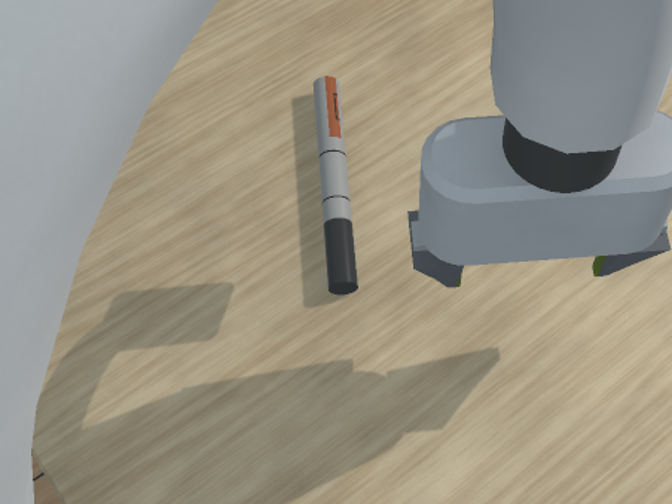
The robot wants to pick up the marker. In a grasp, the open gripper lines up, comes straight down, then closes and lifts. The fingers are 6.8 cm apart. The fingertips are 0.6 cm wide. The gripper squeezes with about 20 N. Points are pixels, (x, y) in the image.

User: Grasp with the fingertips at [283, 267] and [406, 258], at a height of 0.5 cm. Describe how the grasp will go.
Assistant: It's held firmly, and lifts cleanly.
